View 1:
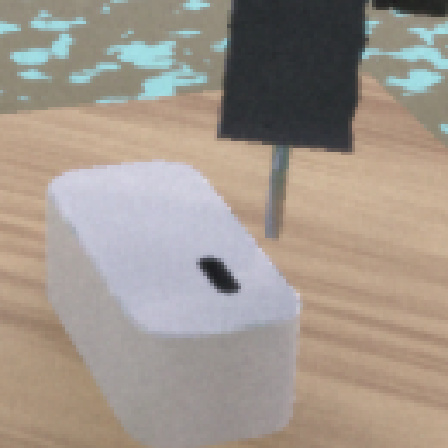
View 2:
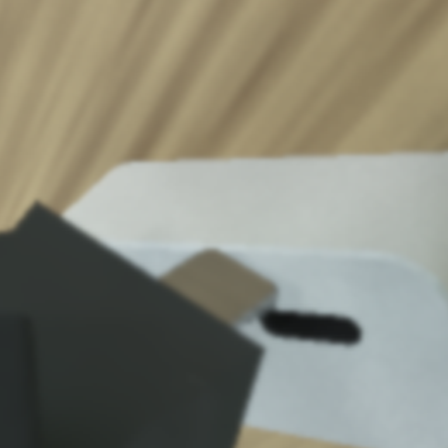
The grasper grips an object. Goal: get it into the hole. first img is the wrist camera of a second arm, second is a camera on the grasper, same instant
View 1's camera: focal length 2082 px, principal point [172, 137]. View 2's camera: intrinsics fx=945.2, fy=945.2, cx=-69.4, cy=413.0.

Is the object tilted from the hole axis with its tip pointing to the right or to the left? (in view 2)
right
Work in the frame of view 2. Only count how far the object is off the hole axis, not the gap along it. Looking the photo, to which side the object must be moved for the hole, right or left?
Right
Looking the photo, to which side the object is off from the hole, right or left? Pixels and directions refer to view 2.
Left
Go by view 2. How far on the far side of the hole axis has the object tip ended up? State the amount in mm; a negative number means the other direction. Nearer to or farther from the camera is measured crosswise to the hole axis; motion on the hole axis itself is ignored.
-4.2
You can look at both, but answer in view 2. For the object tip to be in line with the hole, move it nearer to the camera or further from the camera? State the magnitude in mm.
4.2 mm further
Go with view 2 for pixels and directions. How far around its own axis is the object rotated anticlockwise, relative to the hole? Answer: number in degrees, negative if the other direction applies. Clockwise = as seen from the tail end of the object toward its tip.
-23
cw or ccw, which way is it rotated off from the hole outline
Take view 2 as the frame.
cw
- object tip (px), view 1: [272, 230]
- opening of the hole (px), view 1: [218, 275]
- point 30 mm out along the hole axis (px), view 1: [231, 49]
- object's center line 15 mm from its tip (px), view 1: [285, 113]
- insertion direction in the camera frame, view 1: [-0.04, 0.90, 0.43]
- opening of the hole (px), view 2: [308, 326]
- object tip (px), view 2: [242, 273]
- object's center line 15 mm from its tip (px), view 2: [115, 357]
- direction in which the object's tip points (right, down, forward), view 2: [0.78, -0.49, 0.39]
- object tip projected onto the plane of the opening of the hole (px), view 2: [264, 248]
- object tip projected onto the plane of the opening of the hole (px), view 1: [270, 257]
